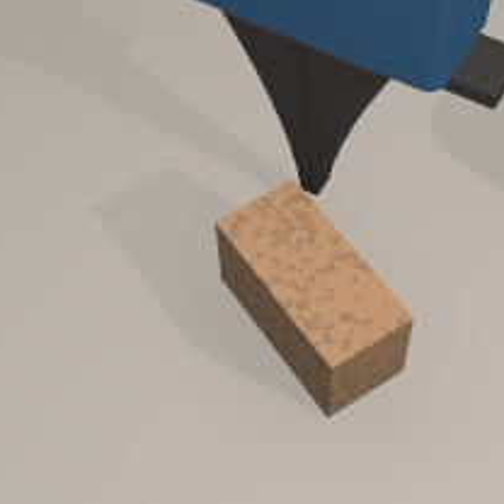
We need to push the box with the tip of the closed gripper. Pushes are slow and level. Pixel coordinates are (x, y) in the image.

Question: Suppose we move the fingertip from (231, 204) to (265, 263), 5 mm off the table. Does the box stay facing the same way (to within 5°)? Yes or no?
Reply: Yes
